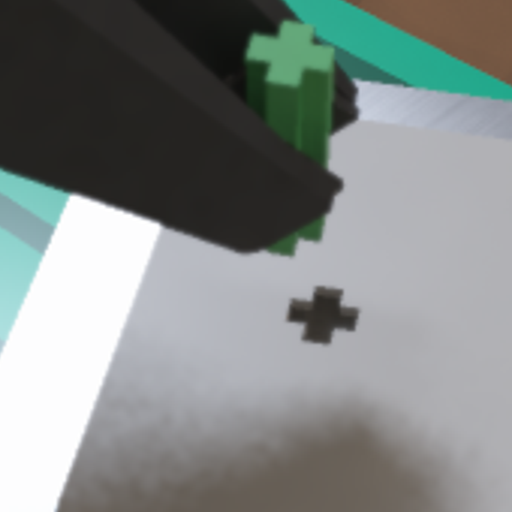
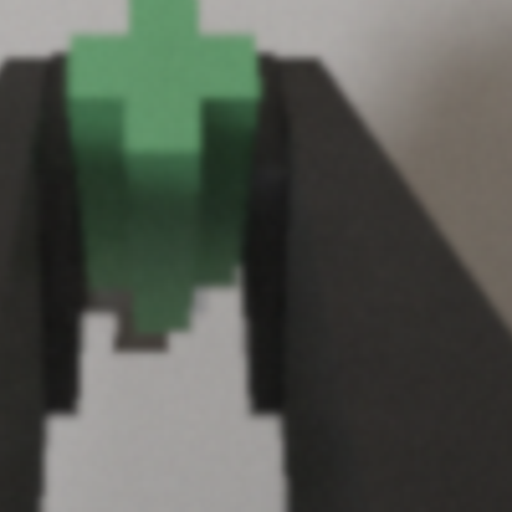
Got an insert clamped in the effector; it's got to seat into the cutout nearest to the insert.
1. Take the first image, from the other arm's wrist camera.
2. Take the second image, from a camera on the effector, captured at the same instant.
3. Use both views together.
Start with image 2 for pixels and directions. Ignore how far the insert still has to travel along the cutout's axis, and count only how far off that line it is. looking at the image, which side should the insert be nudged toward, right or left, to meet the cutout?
left
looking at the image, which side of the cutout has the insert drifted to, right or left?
right
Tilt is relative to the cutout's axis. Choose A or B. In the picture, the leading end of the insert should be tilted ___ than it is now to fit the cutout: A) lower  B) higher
B
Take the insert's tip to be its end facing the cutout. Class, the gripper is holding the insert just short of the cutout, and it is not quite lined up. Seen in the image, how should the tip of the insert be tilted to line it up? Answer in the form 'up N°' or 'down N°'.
up 3°
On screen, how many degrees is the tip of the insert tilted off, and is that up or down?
3°, down
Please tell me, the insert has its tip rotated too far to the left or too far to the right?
Too far to the left.
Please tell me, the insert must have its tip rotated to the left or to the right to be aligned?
To the right.
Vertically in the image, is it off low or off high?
Low
